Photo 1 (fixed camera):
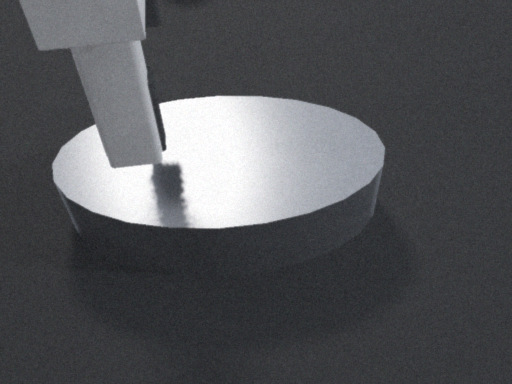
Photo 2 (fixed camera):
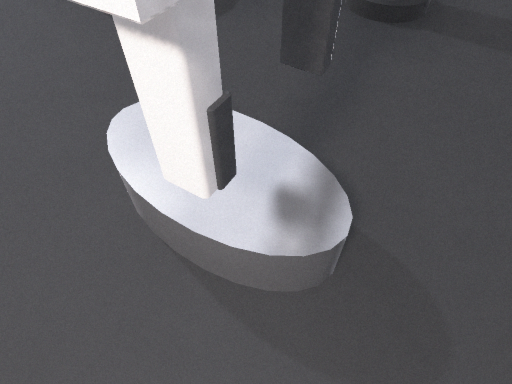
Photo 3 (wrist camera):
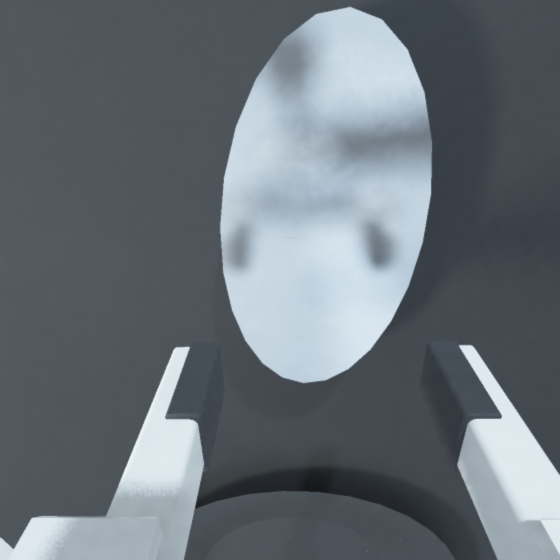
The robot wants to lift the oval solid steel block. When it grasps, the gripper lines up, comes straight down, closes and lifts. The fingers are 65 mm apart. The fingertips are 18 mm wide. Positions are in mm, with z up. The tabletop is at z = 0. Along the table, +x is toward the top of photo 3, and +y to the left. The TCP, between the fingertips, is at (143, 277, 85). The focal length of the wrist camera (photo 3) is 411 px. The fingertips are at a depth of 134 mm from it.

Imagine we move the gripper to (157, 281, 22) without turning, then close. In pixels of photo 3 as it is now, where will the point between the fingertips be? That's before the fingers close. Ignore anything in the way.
(304, 253)

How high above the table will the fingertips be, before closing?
22 mm

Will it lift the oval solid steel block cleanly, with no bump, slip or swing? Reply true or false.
false

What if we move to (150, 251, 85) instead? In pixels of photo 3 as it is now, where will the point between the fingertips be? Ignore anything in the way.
(404, 352)

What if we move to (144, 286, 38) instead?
(293, 296)

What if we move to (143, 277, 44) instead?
(314, 304)

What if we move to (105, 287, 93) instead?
(291, 467)

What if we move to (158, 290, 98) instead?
(283, 357)

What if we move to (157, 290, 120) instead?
(282, 417)

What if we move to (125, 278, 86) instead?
(317, 411)
